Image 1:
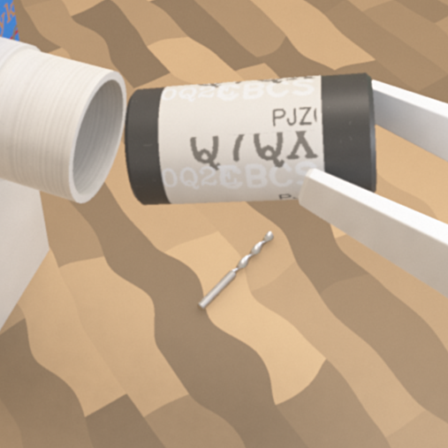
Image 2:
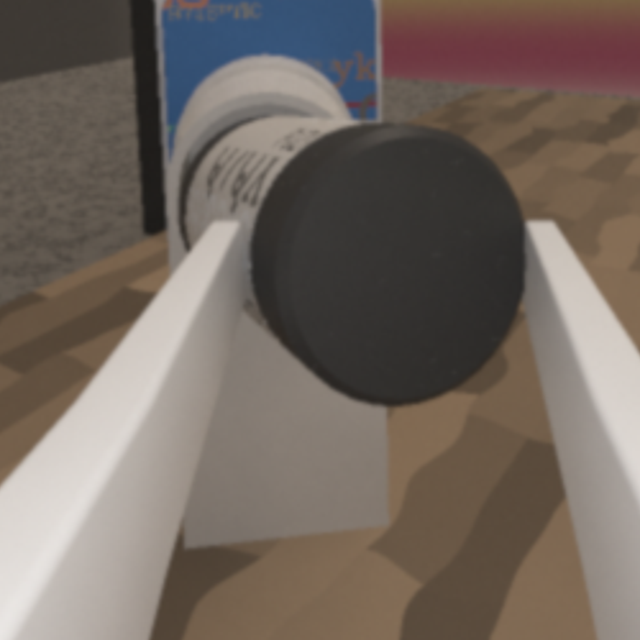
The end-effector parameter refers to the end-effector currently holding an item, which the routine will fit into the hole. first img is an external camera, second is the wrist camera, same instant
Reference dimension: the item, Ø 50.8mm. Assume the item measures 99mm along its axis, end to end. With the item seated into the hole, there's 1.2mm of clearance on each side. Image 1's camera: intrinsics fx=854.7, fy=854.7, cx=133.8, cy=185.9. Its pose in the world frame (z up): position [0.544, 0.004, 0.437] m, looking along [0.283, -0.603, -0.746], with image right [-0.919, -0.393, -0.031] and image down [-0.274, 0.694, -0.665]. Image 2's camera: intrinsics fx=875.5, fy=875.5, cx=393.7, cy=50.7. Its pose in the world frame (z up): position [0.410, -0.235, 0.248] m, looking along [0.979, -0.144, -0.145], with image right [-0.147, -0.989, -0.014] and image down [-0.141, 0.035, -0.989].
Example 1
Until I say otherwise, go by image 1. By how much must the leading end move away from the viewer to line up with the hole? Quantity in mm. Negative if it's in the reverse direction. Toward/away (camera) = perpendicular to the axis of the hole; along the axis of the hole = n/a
1.1
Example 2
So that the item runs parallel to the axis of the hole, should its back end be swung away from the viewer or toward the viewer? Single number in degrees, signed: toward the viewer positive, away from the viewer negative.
3
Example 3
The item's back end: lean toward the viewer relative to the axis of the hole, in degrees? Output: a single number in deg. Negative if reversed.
-3
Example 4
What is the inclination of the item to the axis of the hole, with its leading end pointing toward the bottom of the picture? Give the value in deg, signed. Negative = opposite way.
18
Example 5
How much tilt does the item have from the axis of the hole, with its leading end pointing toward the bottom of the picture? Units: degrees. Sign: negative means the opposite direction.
18
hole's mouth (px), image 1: (99, 137)
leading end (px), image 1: (137, 147)
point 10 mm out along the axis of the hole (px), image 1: (119, 143)
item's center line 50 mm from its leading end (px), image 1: (252, 141)
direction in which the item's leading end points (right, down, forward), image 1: [-0.97, 0.04, 0.24]
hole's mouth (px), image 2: (267, 189)
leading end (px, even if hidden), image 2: (266, 204)
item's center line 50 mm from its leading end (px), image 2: (324, 228)
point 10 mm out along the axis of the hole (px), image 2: (267, 199)
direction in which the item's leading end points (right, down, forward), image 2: [-0.40, 0.05, 0.91]
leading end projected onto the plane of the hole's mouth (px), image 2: (266, 185)
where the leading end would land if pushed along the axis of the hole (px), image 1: (98, 136)
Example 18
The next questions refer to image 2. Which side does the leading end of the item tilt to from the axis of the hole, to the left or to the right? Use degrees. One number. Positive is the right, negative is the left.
-15
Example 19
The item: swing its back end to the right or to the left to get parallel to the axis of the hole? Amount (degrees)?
left, 15°
